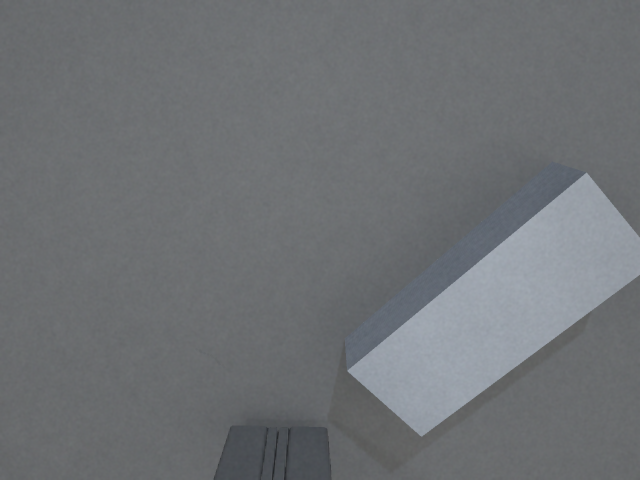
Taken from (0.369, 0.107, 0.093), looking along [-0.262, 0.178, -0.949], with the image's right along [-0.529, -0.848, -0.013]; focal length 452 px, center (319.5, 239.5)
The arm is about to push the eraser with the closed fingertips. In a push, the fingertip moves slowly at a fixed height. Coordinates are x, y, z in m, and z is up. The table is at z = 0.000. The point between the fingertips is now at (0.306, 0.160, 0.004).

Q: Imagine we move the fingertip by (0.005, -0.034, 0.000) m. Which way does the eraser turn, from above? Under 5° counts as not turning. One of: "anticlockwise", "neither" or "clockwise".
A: neither
